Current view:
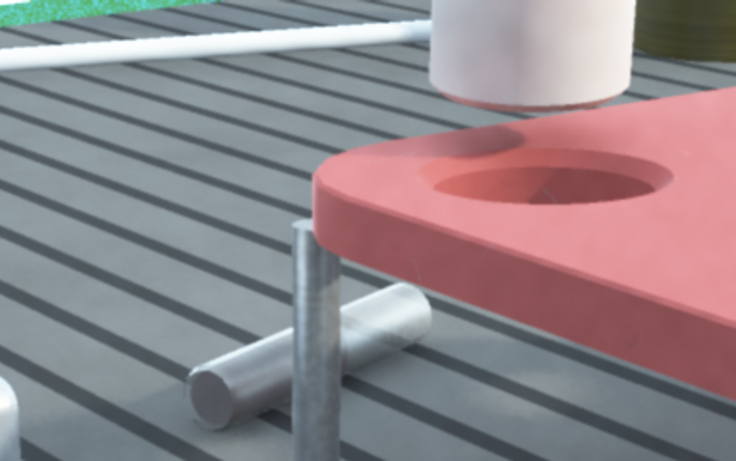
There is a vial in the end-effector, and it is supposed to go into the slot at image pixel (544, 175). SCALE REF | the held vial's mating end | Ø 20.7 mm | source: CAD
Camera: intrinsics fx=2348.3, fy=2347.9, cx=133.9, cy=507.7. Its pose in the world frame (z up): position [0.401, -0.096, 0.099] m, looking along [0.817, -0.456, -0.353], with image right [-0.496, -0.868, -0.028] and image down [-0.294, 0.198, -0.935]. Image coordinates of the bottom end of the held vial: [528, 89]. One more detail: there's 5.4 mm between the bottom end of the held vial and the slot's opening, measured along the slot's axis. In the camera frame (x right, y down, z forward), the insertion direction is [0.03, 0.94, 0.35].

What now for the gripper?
Tilt the vial's tail end 4° to the far side, pivoting on its tip. Move the vial 2 mm right and 16 mm to the near side. Then slide it straight in.

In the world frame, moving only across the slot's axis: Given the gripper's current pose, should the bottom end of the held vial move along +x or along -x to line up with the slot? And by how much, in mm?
-x, 14 mm

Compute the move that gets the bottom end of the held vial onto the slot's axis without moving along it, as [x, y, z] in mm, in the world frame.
[-14.0, 9.0, 0.0]

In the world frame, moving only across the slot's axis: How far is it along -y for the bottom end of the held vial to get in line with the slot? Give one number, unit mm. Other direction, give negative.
-9

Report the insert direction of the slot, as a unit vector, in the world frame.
[0.00, 0.00, -1.00]
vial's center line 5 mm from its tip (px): [530, 41]
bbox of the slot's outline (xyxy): [432, 151, 657, 200]
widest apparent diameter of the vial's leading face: 179 px
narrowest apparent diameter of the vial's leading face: 45 px
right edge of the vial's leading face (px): [618, 91]
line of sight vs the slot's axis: 77°
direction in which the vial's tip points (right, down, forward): [0.02, 0.91, 0.42]
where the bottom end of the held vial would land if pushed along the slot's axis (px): [526, 140]
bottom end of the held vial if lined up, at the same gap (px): [545, 120]
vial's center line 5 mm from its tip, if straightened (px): [529, 41]
